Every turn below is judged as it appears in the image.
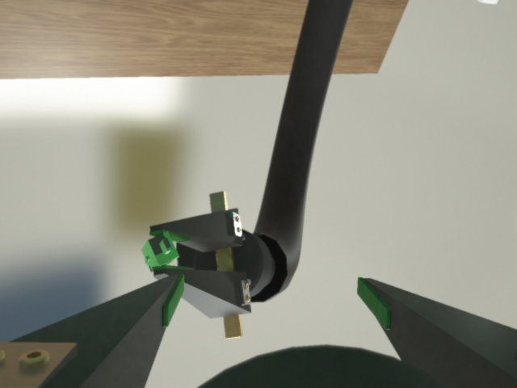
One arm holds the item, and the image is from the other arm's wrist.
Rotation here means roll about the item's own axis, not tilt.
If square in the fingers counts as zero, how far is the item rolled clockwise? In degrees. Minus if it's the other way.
-19.7
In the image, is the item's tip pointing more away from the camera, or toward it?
toward
